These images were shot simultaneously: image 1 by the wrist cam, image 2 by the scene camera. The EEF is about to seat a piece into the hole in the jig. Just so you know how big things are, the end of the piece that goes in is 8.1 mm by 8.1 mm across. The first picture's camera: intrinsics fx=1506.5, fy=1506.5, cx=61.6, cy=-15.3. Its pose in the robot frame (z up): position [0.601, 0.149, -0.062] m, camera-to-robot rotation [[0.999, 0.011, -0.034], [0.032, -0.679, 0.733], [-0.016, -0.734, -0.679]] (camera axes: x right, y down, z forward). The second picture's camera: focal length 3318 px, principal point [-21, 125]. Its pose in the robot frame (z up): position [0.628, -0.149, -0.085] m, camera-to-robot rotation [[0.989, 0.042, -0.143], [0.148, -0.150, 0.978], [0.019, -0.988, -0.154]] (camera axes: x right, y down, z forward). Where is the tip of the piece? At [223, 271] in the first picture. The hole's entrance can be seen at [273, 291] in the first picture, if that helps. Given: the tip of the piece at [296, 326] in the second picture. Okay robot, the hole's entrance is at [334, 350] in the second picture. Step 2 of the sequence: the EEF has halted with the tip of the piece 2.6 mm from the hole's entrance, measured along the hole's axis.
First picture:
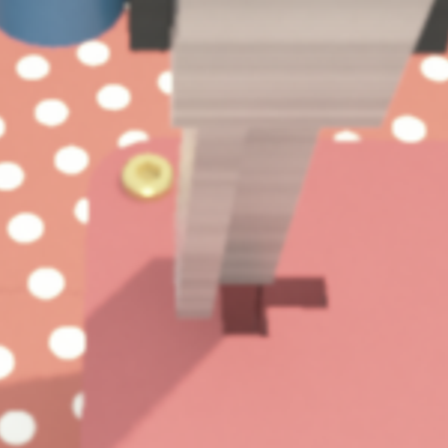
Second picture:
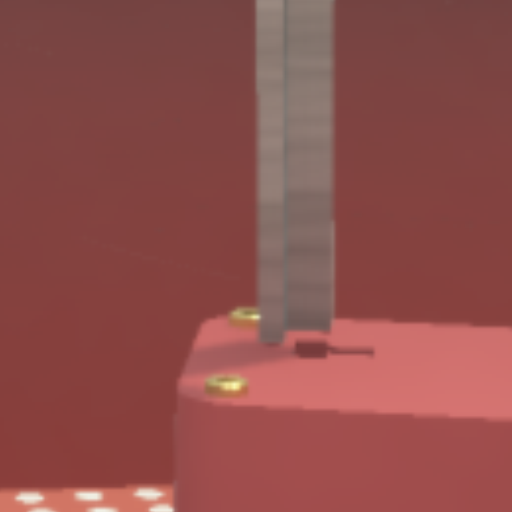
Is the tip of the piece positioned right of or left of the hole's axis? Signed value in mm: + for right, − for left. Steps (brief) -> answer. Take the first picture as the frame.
Tip at [223, 271], hole at [273, 291]
Gap along the axis ≈ 2.6 mm
Pushed straight in, it lands at [221, 289]
Its miss has a component of 52.0 px left
Scale that way ≈ 11.91 px/mm
Offset = 52.0 / 11.91 = 4.4 mm
=> -4.4

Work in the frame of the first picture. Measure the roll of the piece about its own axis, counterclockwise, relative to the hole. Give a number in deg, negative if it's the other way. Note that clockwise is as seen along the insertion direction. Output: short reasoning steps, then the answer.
Across its tip, its midline runs from [175, 270] to [271, 271]
Matched to the hole, that would run from [175, 270] to [271, 271]
So it's rolled about 0°
=> 0

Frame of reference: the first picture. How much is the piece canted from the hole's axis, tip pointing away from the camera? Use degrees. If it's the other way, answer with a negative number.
20

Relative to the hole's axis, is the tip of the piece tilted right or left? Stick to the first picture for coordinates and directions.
left
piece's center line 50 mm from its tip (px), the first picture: [274, 13]
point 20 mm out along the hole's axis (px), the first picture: [294, 134]
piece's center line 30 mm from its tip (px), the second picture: [296, 97]
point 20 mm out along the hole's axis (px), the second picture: [340, 178]
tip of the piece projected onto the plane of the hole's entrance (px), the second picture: [295, 348]

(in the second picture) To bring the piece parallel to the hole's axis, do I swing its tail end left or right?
right

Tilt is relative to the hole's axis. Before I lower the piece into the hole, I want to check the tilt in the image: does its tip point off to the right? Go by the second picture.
Yes
